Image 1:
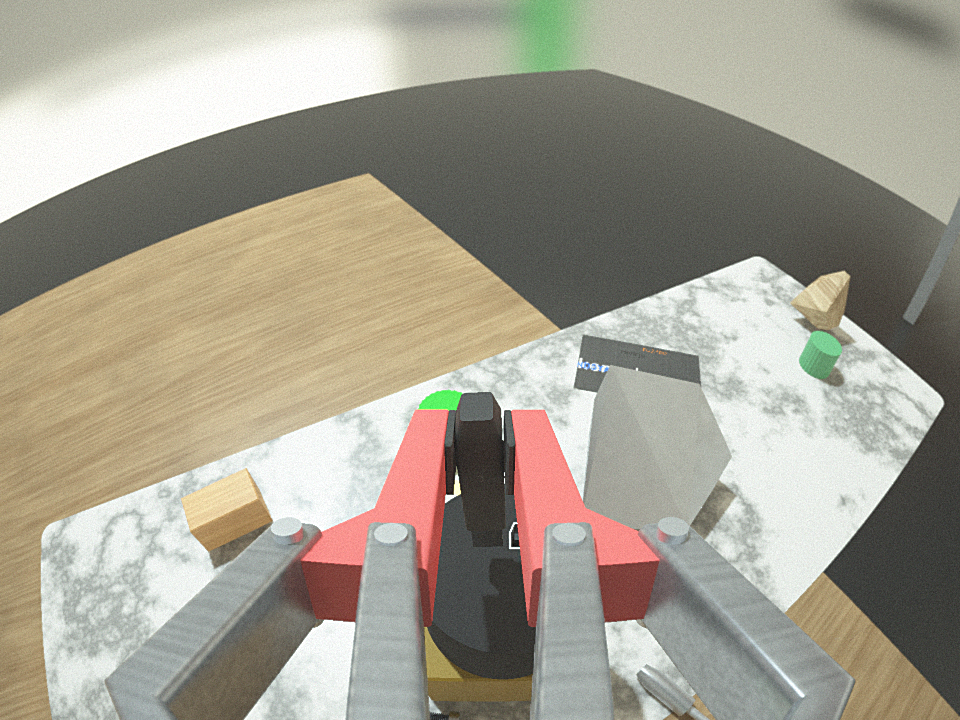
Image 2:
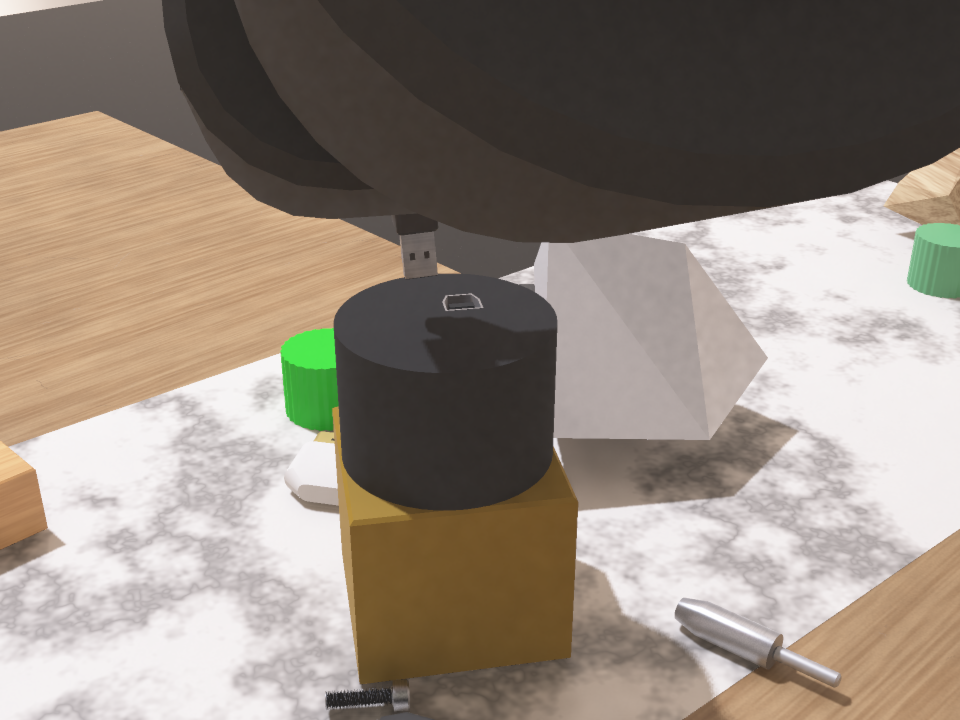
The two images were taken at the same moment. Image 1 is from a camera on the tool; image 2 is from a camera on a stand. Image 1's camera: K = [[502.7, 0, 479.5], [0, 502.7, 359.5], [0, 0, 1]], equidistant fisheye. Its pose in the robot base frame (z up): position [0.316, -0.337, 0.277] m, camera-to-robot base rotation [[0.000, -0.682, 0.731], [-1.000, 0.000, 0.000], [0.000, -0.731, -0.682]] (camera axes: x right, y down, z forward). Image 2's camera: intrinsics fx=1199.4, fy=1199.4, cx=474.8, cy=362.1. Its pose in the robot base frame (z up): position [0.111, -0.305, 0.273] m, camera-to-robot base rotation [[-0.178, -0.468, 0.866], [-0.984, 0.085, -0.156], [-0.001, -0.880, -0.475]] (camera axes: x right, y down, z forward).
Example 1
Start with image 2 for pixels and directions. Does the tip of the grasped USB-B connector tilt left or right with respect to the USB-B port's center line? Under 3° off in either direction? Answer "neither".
right
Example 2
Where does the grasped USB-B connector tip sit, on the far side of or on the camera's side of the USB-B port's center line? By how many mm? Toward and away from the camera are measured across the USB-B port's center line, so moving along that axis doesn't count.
8 mm to the camera's side
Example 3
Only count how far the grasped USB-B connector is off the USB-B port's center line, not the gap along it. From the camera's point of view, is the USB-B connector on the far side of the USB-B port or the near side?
The near side
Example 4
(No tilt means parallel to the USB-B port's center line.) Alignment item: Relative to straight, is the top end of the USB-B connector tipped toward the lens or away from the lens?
The top end is tipped 6° away from the lens.
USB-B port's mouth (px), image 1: (525, 535)
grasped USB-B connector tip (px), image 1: (488, 536)
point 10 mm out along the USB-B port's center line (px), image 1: (527, 519)
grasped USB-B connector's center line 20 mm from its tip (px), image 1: (484, 492)
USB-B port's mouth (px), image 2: (461, 302)
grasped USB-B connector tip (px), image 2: (419, 273)
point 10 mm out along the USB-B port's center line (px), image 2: (461, 266)
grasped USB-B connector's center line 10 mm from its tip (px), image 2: (415, 234)
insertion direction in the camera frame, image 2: [0.00, 0.88, 0.48]
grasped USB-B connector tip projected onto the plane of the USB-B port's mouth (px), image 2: (420, 315)
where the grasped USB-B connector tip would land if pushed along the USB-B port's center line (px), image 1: (487, 553)
